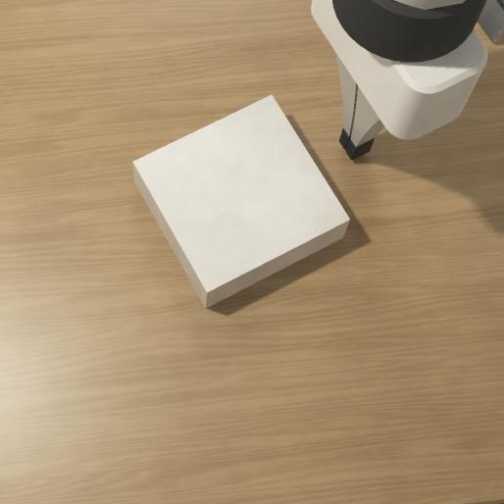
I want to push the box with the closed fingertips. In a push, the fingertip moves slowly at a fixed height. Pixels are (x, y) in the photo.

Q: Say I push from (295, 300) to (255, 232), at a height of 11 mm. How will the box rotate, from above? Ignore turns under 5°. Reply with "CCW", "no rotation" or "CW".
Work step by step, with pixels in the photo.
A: In the photo, it goes mostly up.
The center of mass is at (239, 200).
The push's line passes through the center of mass.
Pushing up, through the center of mass, slides it with almost no turn.
Answer: no rotation
